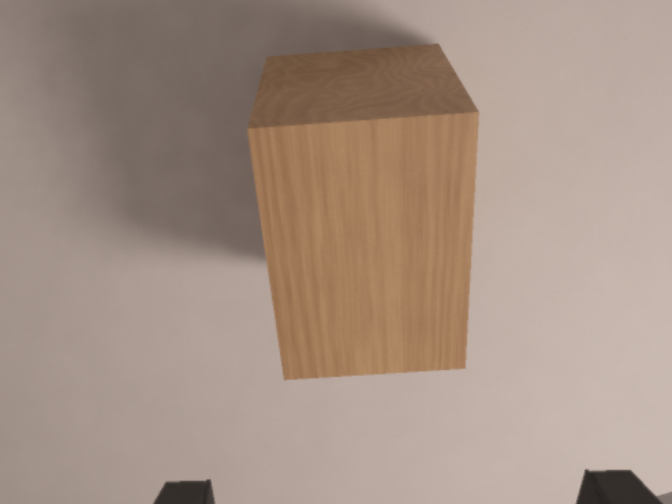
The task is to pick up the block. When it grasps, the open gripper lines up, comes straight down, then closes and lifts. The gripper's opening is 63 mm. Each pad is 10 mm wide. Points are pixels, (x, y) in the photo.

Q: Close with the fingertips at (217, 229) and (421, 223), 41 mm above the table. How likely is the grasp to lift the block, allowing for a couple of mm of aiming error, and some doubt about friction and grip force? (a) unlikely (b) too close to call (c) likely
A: a
